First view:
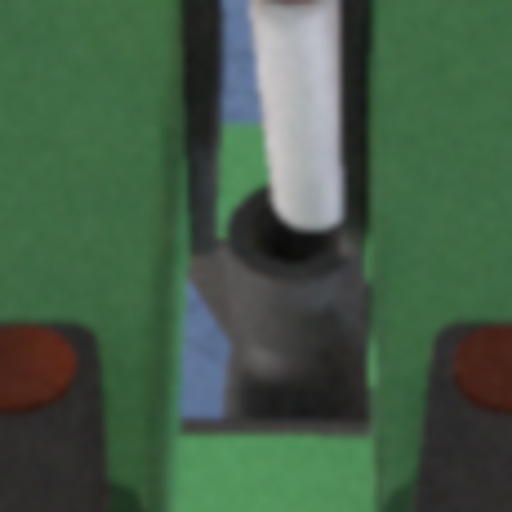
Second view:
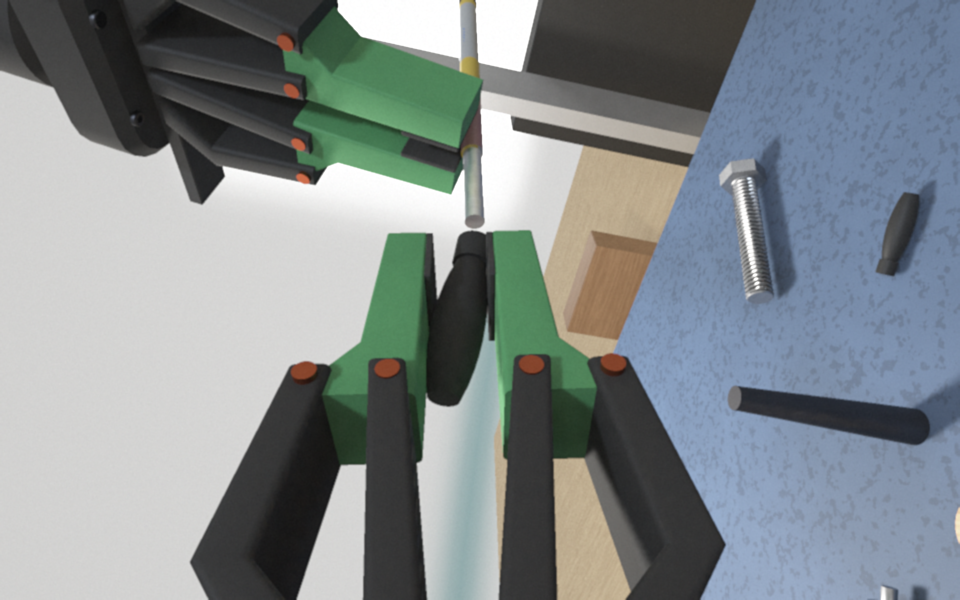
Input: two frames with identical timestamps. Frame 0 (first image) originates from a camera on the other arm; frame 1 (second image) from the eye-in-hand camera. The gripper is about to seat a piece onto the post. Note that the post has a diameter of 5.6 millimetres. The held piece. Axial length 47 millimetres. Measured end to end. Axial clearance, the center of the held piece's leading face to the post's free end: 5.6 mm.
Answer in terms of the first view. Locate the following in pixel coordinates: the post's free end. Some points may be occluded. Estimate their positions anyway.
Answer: [314, 193]
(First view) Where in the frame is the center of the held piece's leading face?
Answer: [291, 230]
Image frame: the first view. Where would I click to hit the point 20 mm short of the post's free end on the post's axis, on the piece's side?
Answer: [326, 325]
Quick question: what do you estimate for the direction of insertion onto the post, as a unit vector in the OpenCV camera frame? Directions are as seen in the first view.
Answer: [-0.05, -0.56, -0.82]
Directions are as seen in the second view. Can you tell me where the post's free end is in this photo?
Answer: [474, 221]
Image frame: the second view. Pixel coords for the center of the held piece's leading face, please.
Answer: [475, 242]
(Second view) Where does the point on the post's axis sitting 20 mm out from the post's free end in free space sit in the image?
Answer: [476, 279]
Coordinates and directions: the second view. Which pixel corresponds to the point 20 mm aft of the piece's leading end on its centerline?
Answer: [463, 301]
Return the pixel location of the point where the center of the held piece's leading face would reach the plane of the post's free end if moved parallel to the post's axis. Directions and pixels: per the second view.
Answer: [474, 226]
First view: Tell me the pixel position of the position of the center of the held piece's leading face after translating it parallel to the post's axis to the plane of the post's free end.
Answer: [287, 190]
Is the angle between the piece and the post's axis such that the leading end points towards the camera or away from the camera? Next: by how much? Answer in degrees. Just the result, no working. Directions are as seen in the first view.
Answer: 9.7° away
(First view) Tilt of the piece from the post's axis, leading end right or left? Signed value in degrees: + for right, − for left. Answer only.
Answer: 1.5
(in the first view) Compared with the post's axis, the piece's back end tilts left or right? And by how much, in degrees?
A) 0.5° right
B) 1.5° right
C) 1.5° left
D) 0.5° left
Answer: C
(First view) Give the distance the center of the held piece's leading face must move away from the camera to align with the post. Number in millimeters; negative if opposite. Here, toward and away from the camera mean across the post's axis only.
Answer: -0.4
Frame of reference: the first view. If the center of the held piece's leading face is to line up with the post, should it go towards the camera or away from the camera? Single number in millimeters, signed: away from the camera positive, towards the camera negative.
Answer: -0.4
